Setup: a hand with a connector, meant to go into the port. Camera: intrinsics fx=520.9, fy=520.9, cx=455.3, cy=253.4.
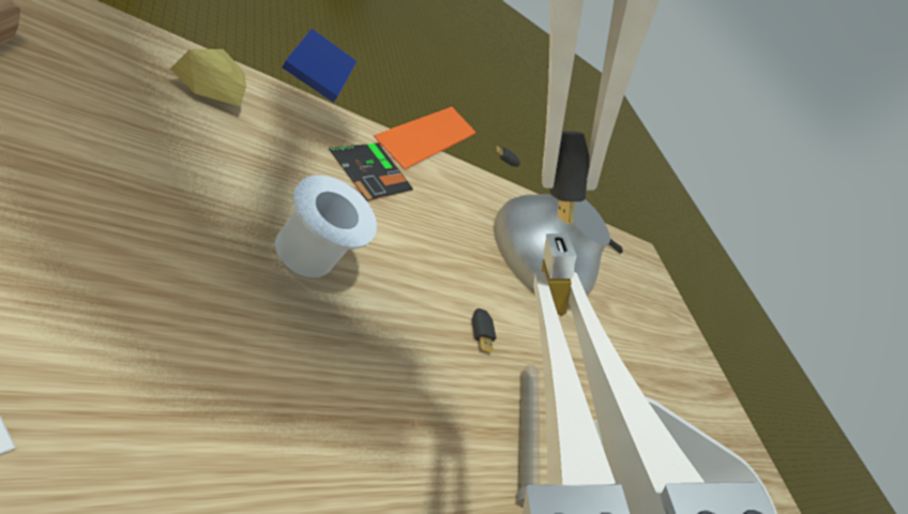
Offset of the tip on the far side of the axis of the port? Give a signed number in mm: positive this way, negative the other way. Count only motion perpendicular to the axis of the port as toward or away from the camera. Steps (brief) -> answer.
Tip at (565, 220), port at (560, 244)
Gap along the axis ≈ 8.3 mm
Pushed straight in, it lands at (561, 243)
Its miss has a component of 0.8 px to the far side
Scale that way ≈ 1.75 px/mm
Offset = 0.8 / 1.75 = 0.5 mm
Final answer: 0.5
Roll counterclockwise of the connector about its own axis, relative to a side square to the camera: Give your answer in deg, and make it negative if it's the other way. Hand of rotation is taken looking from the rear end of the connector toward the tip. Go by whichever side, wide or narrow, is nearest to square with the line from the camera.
21
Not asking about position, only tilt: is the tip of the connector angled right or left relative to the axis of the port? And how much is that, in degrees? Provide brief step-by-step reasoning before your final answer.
Tip at (565, 220)
20 mm back along its center line: (570, 152)
If it were straight, that would be at (574, 157)
The difference has a component of 4.6 px left
At about 3.67 px/mm, that's 4.6 / 3.67 = 1.3 mm
Its rear end leans asin(1.3 / 20) = 4° that way, so its tip points right
Final answer: right, 4°
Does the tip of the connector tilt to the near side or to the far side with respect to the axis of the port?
near side
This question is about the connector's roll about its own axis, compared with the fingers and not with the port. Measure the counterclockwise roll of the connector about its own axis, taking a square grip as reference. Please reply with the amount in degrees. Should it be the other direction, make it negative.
14
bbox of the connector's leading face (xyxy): [557, 216, 572, 224]
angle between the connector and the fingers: 22°
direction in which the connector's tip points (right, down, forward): [-0.01, 0.94, 0.33]
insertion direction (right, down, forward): [-0.01, 0.83, 0.56]
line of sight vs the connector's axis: 75°
